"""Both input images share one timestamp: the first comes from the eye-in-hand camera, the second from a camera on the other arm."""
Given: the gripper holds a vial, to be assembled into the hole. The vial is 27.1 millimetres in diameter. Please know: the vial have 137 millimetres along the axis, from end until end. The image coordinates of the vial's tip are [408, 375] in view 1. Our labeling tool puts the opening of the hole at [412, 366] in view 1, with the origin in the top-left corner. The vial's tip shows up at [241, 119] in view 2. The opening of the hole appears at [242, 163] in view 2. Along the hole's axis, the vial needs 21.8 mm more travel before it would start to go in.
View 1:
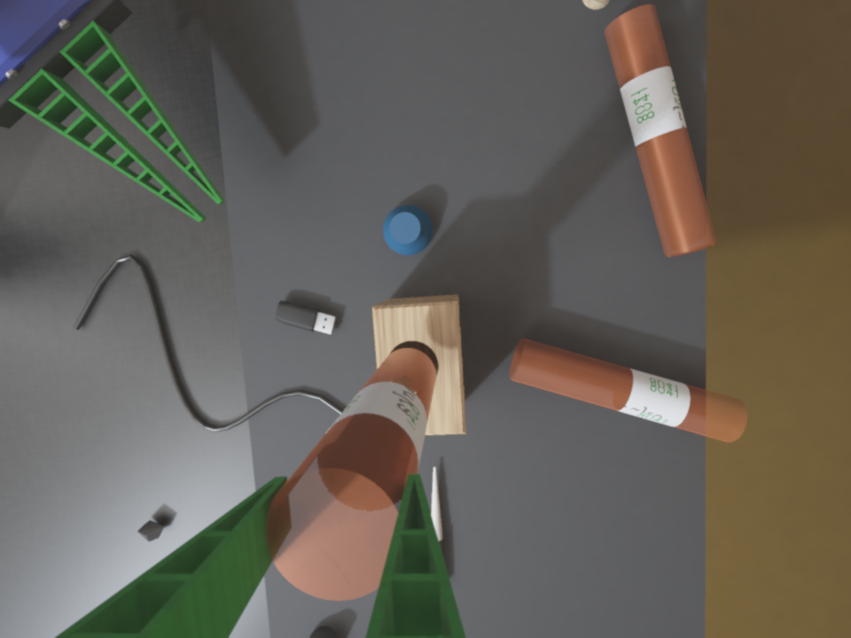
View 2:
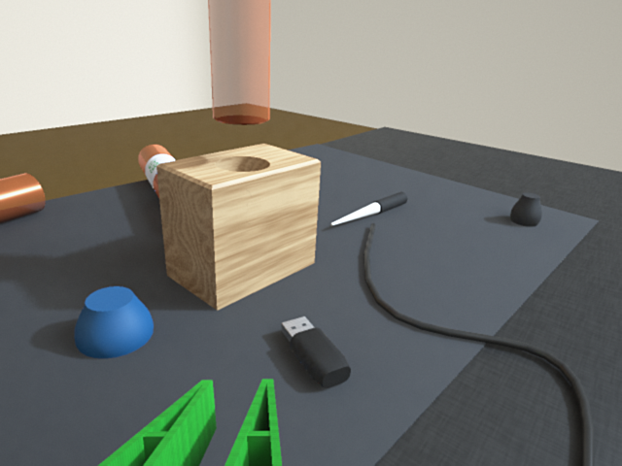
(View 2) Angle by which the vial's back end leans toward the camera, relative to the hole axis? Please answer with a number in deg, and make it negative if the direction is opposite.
0
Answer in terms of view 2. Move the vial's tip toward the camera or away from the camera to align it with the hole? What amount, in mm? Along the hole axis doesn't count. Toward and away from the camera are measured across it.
0.0 mm
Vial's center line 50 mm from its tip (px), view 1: [394, 405]
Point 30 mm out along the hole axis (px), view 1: [405, 380]
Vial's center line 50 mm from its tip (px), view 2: [239, 3]
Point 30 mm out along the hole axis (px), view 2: [242, 102]
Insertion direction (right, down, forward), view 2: [-0.05, 0.90, 0.42]
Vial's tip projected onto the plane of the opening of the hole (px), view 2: [242, 163]
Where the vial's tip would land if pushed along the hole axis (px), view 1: [412, 366]
